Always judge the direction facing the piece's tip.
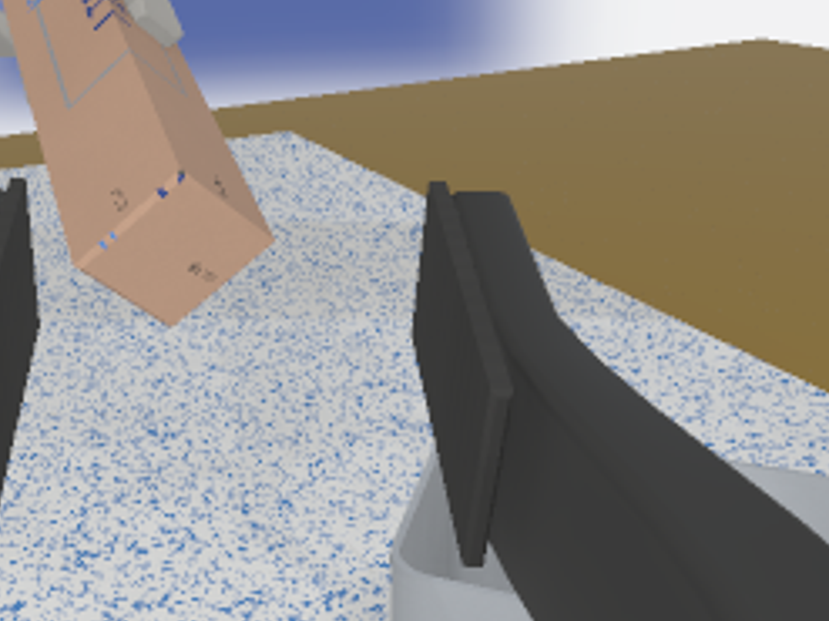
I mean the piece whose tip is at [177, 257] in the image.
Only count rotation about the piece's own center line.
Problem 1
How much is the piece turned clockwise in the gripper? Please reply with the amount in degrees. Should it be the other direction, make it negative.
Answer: -0.1
